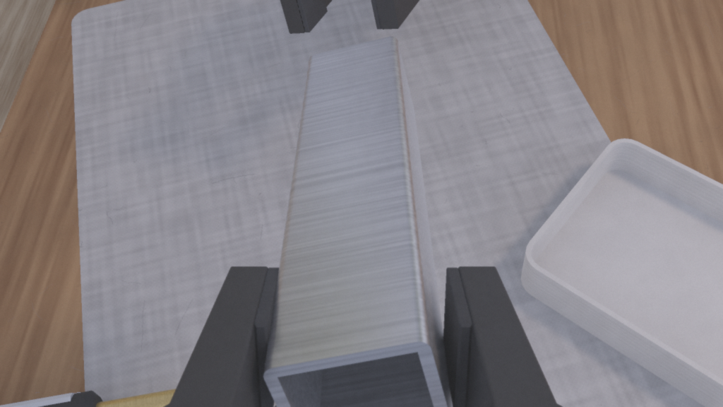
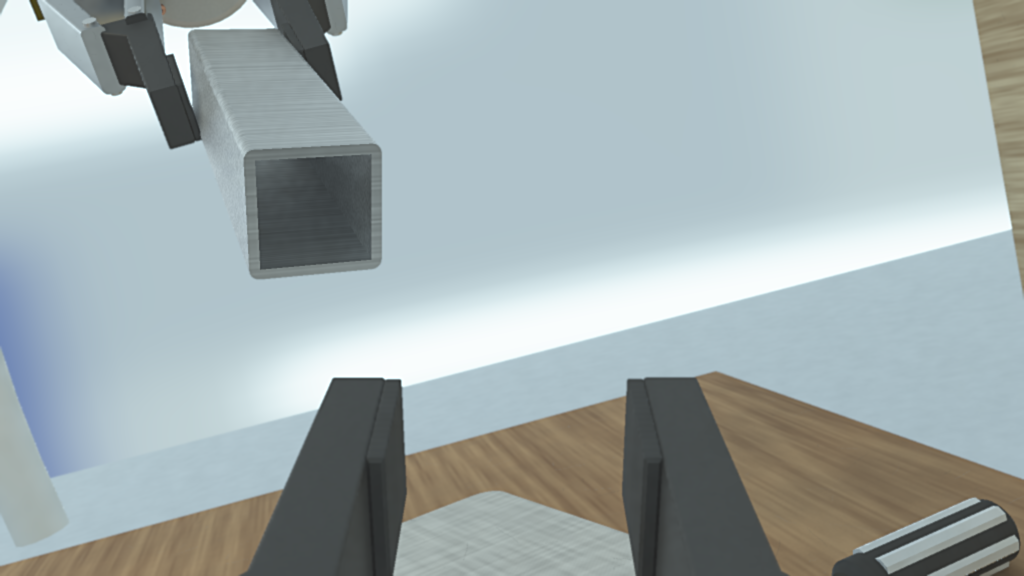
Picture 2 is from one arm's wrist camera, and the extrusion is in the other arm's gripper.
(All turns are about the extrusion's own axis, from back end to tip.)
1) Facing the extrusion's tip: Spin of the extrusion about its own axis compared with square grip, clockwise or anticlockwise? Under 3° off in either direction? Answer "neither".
clockwise
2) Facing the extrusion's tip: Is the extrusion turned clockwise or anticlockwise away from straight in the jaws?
clockwise
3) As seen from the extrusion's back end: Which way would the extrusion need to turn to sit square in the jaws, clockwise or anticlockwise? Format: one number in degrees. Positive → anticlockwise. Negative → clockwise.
-14
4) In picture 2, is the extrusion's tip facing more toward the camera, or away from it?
toward
